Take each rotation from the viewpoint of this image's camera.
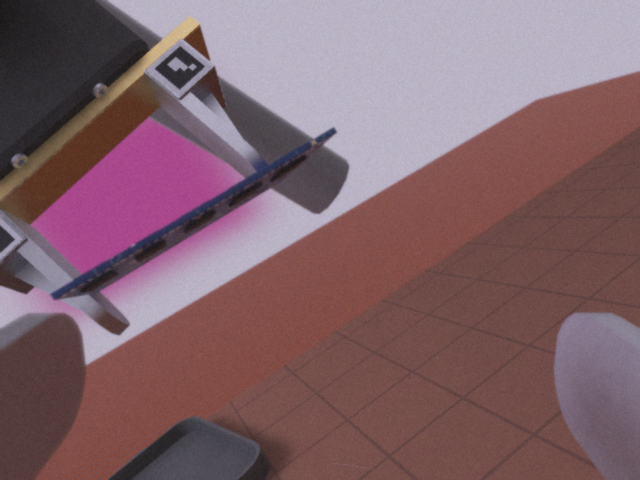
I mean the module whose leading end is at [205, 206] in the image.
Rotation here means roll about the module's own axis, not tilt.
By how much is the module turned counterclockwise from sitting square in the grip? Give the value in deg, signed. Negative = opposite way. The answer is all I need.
-13.9
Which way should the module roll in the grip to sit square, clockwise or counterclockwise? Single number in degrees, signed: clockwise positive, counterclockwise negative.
-13.9
